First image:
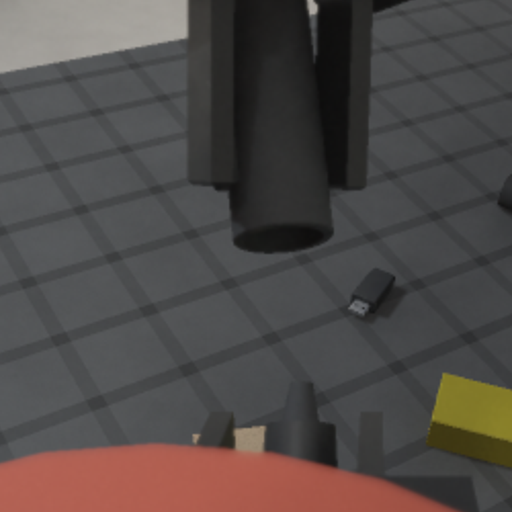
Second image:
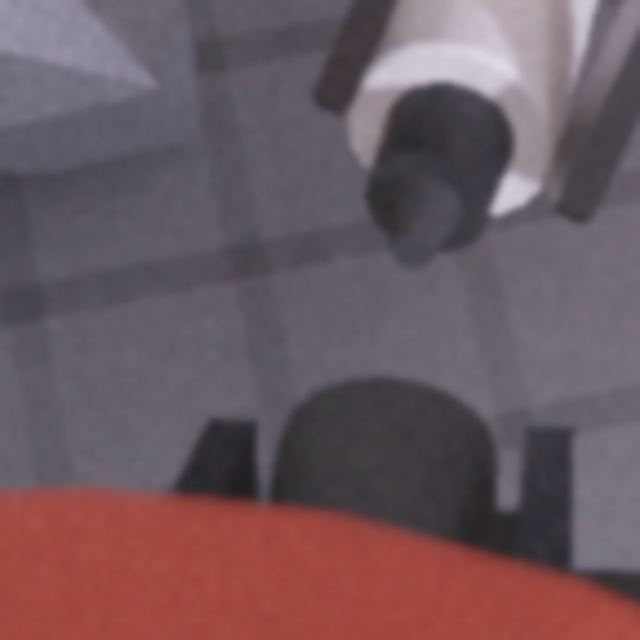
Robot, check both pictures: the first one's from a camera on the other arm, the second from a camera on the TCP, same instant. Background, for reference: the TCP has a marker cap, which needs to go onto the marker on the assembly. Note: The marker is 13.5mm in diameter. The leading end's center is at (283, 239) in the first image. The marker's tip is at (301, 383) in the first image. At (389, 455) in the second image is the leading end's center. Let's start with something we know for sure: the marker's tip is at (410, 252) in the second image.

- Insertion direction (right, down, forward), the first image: [-0.01, 0.98, -0.22]
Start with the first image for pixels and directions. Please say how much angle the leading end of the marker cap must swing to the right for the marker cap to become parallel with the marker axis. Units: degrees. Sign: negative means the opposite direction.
-6.9
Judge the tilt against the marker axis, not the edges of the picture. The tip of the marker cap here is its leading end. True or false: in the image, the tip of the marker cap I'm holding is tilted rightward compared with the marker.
True
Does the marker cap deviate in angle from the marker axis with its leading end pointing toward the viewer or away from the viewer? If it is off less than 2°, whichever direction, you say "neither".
Away
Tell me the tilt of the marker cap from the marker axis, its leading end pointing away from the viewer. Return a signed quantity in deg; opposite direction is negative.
3.1
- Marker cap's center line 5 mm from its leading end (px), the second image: (383, 500)
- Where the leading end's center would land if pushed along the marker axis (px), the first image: (280, 381)
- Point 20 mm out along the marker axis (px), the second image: (360, 400)
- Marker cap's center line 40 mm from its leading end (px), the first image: (262, 33)
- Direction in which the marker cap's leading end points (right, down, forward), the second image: [0.06, -0.63, 0.78]
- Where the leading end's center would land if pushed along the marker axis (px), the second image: (450, 257)
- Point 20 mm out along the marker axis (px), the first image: (303, 273)
